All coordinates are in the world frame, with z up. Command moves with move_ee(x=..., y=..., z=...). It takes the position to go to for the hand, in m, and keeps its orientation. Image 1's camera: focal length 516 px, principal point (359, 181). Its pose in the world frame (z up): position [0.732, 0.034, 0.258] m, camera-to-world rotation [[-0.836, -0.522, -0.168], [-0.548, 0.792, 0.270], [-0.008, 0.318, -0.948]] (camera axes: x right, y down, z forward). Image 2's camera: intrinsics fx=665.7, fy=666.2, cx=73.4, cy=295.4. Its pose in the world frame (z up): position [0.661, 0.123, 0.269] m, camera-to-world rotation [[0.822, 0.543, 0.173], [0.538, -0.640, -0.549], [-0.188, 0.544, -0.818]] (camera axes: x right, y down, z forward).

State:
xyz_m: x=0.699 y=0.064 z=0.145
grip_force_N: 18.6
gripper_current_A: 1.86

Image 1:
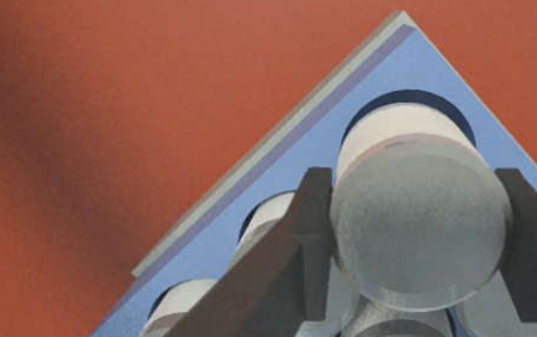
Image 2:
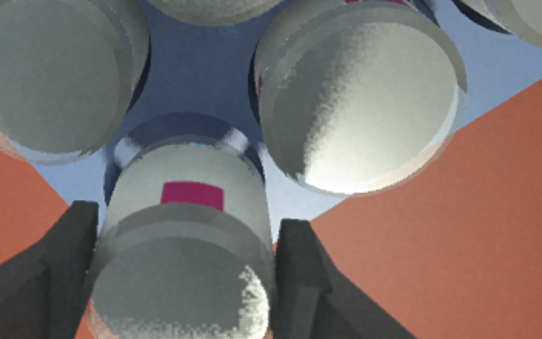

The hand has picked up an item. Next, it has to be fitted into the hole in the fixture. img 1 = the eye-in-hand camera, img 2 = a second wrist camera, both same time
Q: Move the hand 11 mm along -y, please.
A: move_ee(x=0.699, y=0.053, z=0.145)
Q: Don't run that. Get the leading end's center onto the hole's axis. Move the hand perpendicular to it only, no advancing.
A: move_ee(x=0.697, y=0.063, z=0.145)
